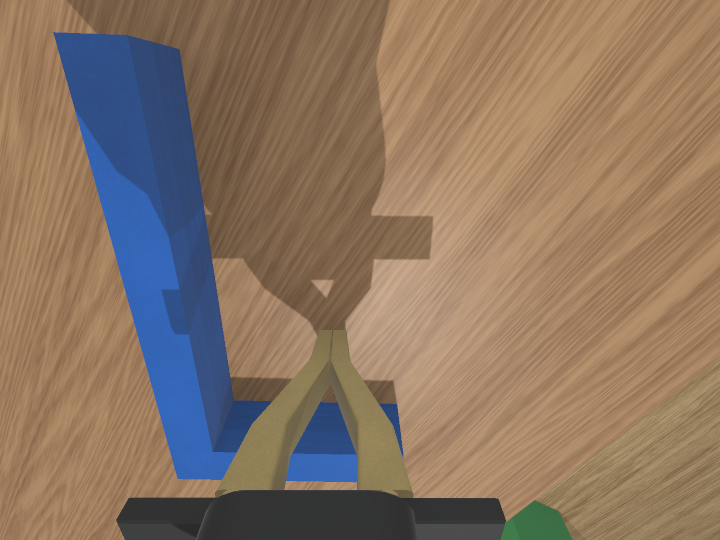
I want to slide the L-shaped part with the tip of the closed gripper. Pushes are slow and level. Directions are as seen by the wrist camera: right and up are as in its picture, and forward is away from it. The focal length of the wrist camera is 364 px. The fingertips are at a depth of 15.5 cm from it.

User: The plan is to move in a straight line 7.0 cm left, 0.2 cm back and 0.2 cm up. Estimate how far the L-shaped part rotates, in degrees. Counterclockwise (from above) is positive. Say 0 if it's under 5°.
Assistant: 0
